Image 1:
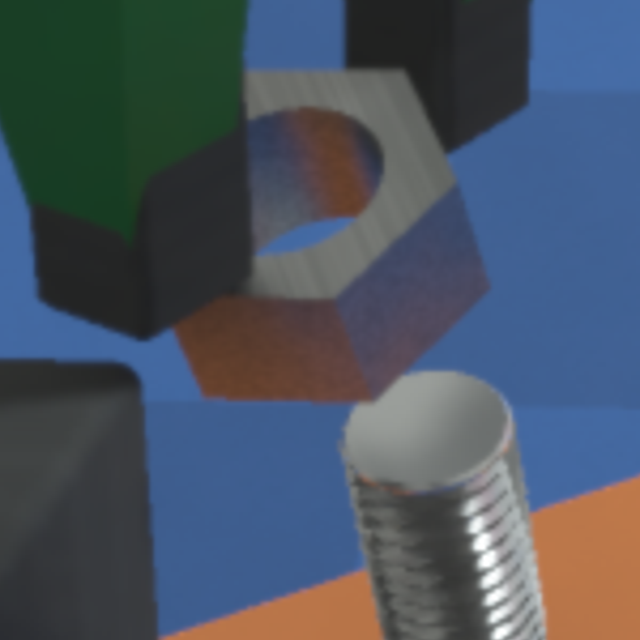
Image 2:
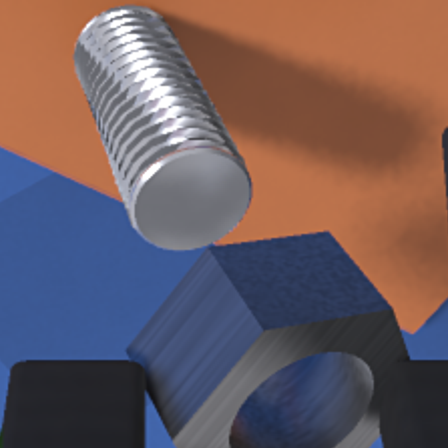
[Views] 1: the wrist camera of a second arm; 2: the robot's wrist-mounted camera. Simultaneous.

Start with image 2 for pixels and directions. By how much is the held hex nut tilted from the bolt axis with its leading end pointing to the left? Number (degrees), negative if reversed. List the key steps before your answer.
Leading end at [245, 326]
10 mm back along its center line: [313, 431]
If it were straight, that would be at [293, 434]
The difference has a component of 20.1 px to the right
At about 15.8 px/mm, that's 20.1 / 15.8 = 1.3 mm
Its back end leans asin(1.3 / 10) = 7° that way, so its leading end points to the left
Answer: 7
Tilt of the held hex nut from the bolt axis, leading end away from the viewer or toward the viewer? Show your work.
Leading end at [245, 326]
10 mm back along its center line: [313, 431]
If it were straight, that would be at [293, 434]
The difference has a component of 6.5 px away from the viewer
At about 10.11 px/mm, that's 6.5 / 10.11 = 0.6 mm
Its back end leans asin(0.6 / 10) = 3° that way, so its leading end points toward the viewer
Answer: toward
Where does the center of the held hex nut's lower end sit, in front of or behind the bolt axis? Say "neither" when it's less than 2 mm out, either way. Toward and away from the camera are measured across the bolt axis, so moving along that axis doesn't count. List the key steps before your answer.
Image 2: leading end at [245, 326], bolt at [192, 202]
Image 1: leading end at [326, 289], bolt at [426, 426]
Let g be the gap along the axis, d the offset away from image 2's camera, and s the offset to the right in image 2
s ≈ -0.2 mm
In image 2 it looks 9.5 mm out along the axis: 0.64 g + 0.77 d = 9.5
In image 1 it looks -3.9 mm across the axis (right is positive): -0.93 d - 0.37 s = -3.9
Solving: g = 9.7 mm, d = 4.3 mm
Answer: behind
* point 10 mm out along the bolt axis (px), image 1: [401, 292]
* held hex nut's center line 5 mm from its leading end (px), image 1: [301, 226]
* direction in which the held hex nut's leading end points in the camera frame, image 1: [0.13, 0.62, 0.77]
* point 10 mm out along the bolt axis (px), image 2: [231, 289]
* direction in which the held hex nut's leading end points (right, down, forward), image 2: [-0.37, -0.50, 0.78]
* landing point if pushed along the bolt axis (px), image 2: [207, 242]
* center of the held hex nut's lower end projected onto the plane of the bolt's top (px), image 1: [353, 417]
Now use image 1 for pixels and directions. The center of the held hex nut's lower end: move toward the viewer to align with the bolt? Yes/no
yes
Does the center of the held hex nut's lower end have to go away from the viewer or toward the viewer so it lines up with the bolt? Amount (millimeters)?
toward, 1.9 mm
